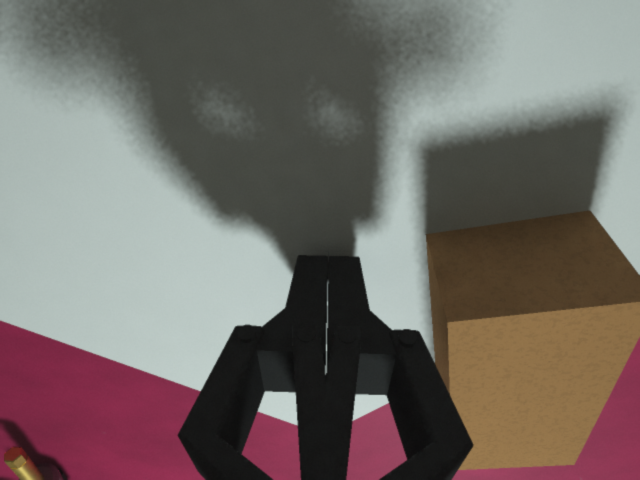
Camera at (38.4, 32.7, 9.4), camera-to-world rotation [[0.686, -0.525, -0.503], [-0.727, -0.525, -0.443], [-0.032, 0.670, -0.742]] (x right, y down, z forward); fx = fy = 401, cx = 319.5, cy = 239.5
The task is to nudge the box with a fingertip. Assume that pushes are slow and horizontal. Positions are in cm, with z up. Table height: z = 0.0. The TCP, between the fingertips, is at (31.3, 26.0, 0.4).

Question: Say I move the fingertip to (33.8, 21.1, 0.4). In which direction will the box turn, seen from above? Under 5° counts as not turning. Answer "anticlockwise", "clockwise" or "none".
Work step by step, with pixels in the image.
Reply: The push goes from (328, 278) to (475, 312).
In the image, it goes mostly right.
The center of mass is at (508, 363). Projected to the push's height, it's at (498, 333).
The push's line passes above the center of mass.
Pushing right, above the center of mass, turns it clockwise.
Answer: clockwise
